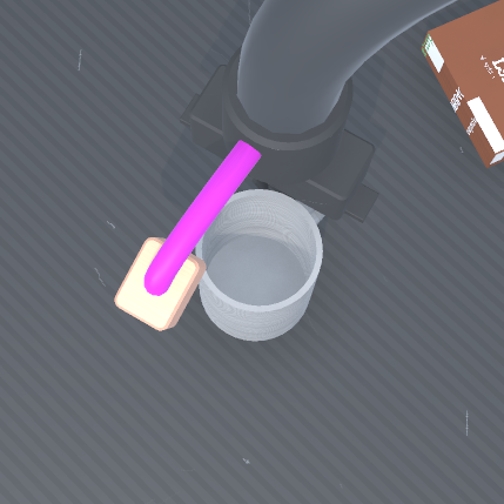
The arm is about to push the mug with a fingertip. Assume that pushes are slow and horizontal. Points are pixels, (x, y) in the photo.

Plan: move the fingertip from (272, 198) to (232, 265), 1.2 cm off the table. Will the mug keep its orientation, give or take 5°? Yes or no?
No
